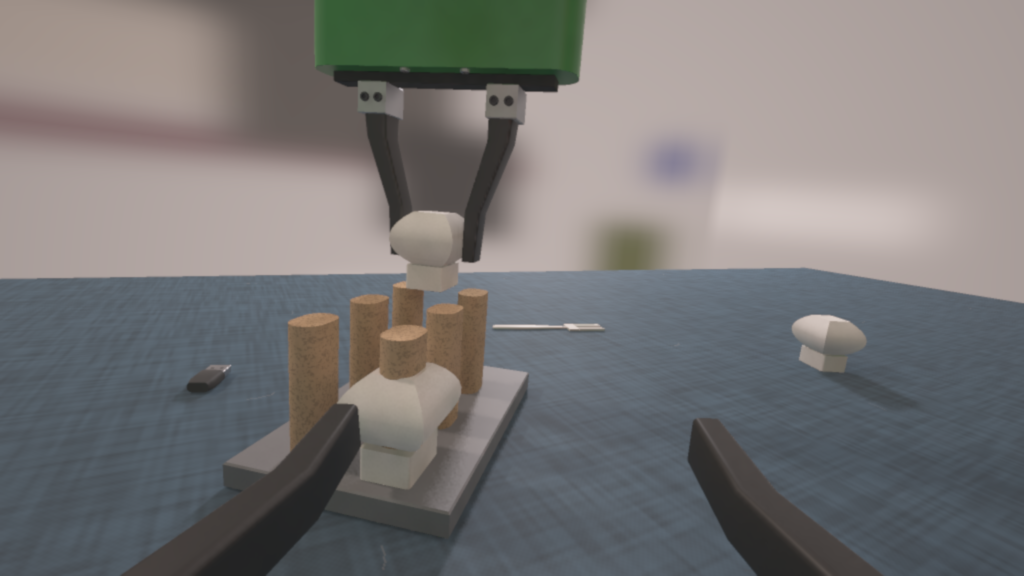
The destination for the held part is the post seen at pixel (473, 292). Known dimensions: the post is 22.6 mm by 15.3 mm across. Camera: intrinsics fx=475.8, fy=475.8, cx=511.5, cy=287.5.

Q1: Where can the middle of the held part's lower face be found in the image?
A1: x=432, y=286
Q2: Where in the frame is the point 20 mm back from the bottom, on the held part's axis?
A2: x=434, y=252
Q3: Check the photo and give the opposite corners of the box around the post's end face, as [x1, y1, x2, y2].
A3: [458, 288, 488, 296]
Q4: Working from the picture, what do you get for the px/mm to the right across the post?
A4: 1.7
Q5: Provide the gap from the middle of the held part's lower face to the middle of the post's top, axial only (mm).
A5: 1
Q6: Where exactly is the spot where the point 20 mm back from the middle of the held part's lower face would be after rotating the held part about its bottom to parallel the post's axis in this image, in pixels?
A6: x=434, y=252
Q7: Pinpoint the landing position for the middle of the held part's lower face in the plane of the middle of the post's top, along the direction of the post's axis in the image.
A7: x=432, y=287
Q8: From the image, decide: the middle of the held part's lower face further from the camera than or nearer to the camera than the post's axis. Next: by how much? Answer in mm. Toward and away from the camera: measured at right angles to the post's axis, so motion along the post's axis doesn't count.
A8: Hard to tell from this view: probably between 1 mm nearer and 11 mm further. A closer look or another angle would help.
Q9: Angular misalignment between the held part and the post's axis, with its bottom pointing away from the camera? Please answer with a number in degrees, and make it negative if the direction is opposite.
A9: 0
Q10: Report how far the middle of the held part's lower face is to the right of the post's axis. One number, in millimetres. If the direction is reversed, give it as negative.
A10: -24
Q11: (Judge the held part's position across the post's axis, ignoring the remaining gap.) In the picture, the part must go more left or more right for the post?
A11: More right
